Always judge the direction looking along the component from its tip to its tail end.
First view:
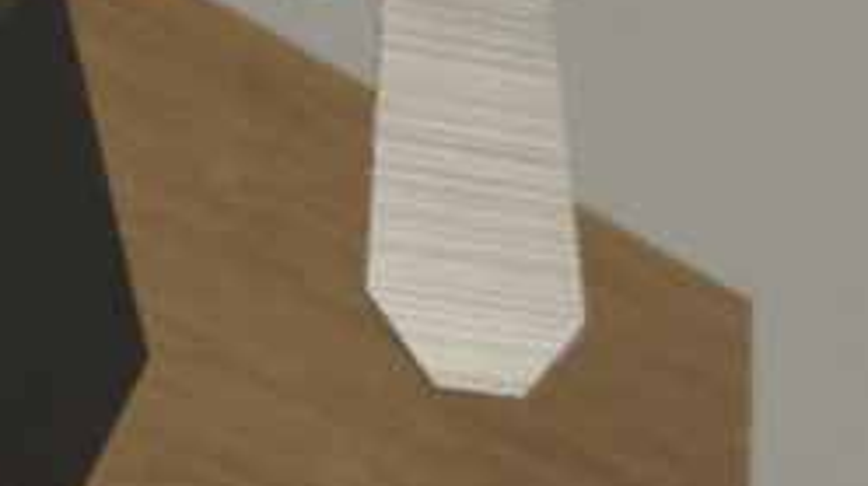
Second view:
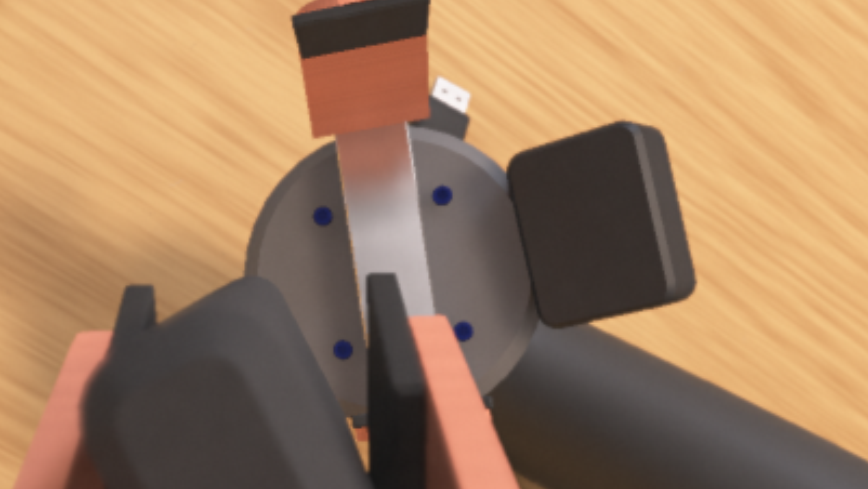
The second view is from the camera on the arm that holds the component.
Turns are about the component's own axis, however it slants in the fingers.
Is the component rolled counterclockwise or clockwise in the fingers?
Clockwise

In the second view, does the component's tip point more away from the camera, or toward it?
Away
